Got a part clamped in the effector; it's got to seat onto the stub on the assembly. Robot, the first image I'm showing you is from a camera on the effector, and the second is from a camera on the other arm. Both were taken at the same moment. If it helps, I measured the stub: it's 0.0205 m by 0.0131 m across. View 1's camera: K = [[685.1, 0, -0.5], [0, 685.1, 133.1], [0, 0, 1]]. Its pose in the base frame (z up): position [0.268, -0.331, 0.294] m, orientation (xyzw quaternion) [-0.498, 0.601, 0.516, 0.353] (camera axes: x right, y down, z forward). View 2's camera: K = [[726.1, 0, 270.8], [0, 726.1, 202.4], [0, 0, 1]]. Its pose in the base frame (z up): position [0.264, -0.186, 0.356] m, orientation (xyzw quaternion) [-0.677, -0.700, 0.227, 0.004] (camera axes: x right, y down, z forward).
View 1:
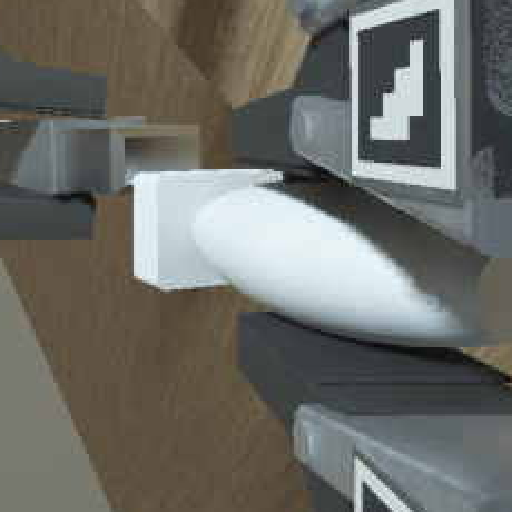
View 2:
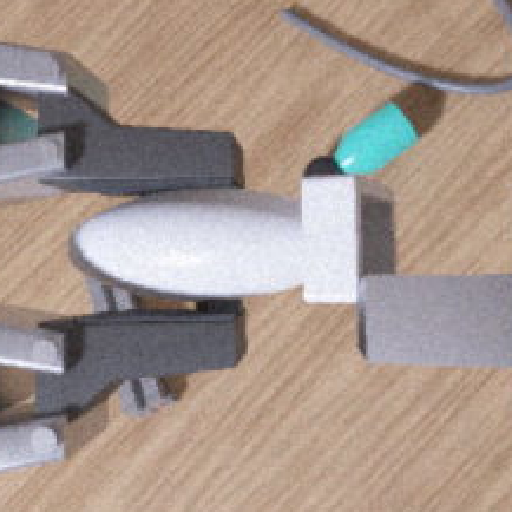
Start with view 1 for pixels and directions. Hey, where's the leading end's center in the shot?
(195, 222)

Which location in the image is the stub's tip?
(162, 159)

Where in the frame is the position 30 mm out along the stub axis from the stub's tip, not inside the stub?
(267, 167)

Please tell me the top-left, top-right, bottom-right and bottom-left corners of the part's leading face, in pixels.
(132, 173), (253, 168), (254, 269), (133, 280)

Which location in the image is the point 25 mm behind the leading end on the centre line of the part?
(284, 242)

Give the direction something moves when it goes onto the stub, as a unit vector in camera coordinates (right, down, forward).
[-0.31, -0.01, 0.95]

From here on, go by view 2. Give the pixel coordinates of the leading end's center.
(378, 239)

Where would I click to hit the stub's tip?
(371, 315)

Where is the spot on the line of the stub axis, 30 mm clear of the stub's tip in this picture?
(210, 313)

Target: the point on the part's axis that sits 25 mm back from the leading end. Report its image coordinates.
(250, 243)

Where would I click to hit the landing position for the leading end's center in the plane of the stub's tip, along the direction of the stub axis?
(379, 239)

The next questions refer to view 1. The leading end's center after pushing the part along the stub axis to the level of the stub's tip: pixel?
(195, 222)

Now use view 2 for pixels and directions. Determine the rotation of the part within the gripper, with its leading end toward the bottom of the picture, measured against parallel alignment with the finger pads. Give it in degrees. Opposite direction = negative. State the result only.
0

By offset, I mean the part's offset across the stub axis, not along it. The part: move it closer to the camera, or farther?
Closer

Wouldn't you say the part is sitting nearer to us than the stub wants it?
No

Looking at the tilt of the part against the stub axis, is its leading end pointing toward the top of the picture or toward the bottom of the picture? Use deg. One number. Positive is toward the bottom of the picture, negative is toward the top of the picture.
0

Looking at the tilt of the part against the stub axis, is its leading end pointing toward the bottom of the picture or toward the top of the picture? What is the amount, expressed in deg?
0 degrees

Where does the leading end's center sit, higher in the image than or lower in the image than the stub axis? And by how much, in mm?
13 mm higher
